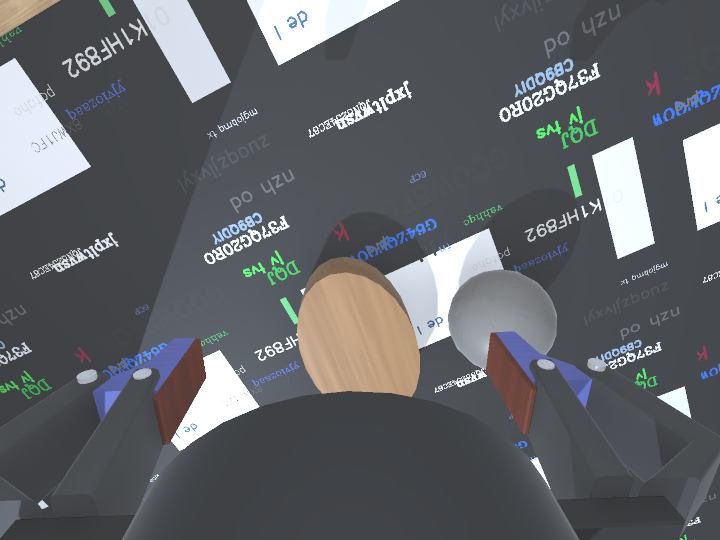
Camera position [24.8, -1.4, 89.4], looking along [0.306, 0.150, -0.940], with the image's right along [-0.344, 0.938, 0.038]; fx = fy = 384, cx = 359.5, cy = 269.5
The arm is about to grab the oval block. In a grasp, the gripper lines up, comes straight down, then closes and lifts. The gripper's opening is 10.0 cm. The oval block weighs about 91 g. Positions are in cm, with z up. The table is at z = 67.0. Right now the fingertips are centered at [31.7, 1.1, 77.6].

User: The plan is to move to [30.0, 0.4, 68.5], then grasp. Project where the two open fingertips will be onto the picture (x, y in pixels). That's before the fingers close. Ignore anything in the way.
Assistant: [254, 238] and [434, 236]

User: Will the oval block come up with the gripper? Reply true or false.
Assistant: false

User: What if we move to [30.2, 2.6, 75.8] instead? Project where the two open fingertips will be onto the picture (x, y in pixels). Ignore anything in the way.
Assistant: [268, 311] and [523, 307]

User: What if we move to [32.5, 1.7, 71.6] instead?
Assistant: [252, 307] and [448, 304]

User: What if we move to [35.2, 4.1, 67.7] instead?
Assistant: [293, 330] and [450, 327]

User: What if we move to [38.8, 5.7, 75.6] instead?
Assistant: [282, 483] and [492, 476]

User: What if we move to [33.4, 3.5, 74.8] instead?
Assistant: [272, 368] and [496, 363]

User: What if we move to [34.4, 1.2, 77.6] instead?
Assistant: [189, 418] and [457, 411]

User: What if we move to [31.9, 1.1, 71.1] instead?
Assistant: [247, 290] and [441, 287]

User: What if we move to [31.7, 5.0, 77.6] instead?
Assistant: [311, 387] and [580, 380]
